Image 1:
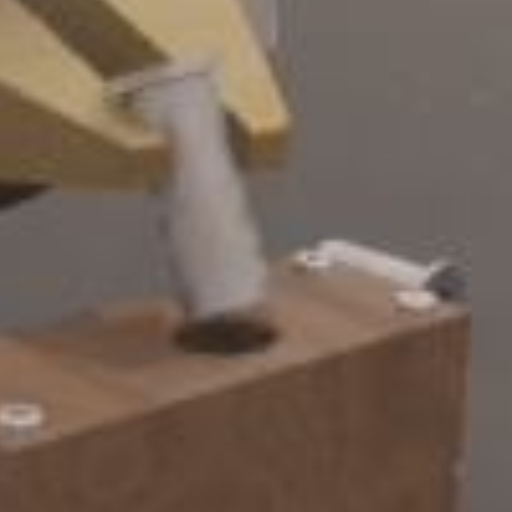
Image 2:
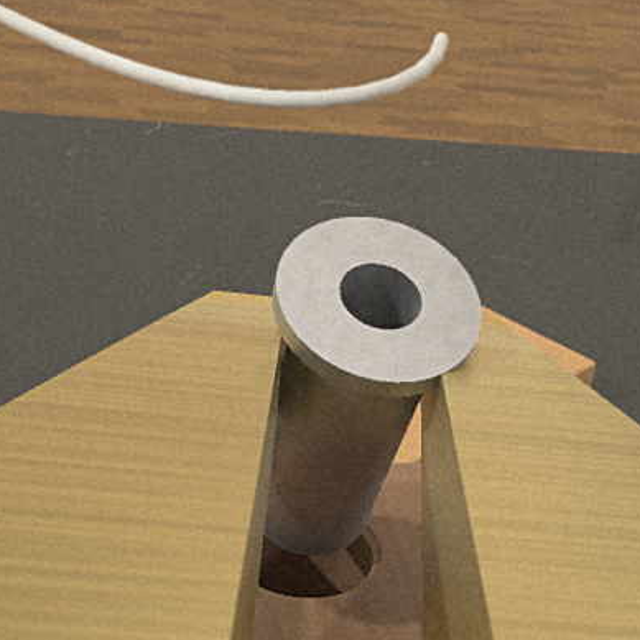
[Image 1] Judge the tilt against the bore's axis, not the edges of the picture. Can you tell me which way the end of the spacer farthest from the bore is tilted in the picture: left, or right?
Left
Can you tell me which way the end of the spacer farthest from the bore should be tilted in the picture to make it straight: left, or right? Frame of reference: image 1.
Right
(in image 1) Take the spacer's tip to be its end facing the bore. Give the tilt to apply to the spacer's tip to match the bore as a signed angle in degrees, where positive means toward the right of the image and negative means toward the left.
-17°
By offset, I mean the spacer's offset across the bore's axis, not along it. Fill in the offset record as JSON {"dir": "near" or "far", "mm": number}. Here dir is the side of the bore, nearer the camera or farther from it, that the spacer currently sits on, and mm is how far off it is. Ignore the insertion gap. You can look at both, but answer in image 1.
{"dir": "near", "mm": 1}
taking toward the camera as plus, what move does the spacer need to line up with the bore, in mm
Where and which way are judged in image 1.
-1 mm
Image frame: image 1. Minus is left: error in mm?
1 mm
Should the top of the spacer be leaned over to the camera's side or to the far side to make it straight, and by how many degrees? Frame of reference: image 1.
To the camera's side, 16 degrees.
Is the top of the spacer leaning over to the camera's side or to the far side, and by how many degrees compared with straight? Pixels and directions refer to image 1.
To the far side, 16 degrees.
